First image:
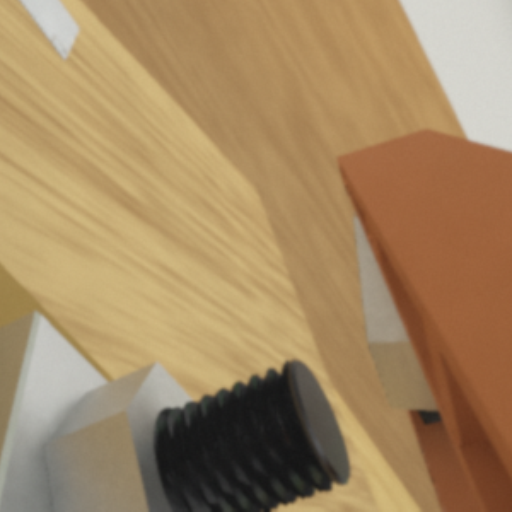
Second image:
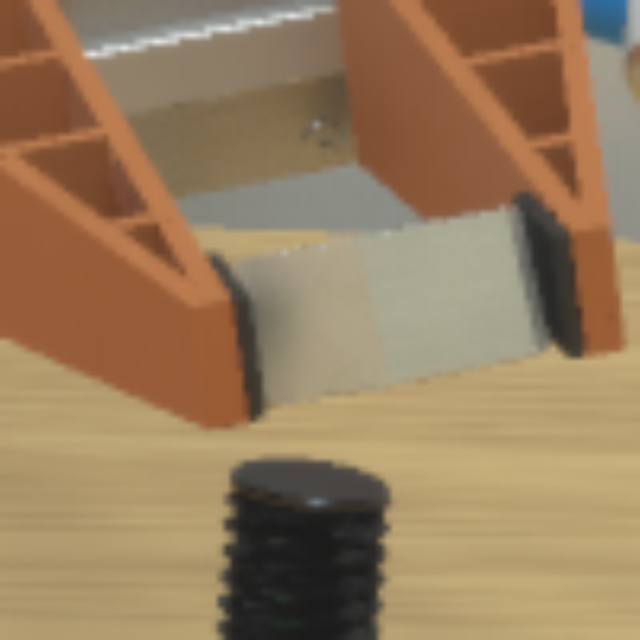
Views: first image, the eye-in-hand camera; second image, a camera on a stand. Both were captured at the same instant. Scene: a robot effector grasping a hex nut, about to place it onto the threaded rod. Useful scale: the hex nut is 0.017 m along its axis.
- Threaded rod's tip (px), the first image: (322, 417)
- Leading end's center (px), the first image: (375, 290)
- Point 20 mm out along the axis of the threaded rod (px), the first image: (441, 372)
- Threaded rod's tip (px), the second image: (310, 478)
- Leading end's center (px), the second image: (407, 377)
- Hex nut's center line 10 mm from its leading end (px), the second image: (389, 292)
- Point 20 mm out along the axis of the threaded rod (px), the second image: (322, 315)
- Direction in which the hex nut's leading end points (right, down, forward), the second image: [0.19, 0.97, -0.14]
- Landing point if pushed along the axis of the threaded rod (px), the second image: (396, 514)
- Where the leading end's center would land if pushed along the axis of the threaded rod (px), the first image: (291, 326)
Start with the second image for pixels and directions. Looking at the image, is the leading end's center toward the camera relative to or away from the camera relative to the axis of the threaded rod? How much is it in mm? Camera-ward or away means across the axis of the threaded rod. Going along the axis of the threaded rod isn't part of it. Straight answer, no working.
11.9 mm toward
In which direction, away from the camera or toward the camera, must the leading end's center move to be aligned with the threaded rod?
Away
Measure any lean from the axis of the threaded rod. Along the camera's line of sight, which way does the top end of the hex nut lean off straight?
Away from the camera
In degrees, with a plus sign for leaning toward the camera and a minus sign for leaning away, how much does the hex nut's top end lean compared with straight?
-12°
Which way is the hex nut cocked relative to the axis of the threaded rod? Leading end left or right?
Right
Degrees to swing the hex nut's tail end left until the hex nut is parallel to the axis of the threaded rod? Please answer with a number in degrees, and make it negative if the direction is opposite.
-17
